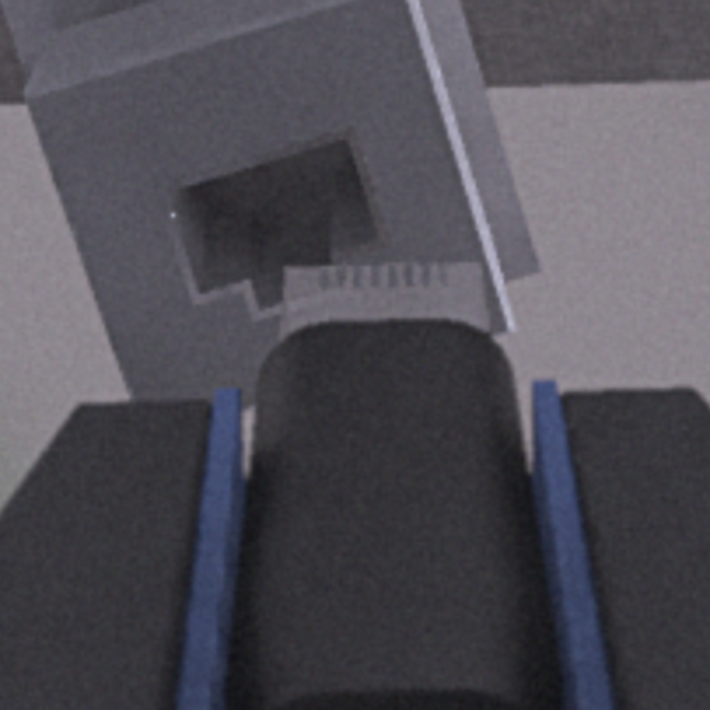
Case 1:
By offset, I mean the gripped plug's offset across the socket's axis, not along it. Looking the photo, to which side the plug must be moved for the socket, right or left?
Left

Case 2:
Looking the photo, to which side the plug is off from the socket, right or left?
Right

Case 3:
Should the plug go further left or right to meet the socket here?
left

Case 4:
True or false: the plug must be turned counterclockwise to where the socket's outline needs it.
True

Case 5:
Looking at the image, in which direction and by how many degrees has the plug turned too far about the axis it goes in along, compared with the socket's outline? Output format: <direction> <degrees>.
clockwise 15

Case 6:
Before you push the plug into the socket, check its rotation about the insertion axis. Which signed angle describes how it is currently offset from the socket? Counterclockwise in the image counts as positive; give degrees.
-15°

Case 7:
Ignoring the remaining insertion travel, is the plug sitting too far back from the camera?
Yes.

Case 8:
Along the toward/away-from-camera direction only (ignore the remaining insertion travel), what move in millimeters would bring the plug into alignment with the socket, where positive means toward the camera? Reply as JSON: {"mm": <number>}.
{"mm": 3.7}
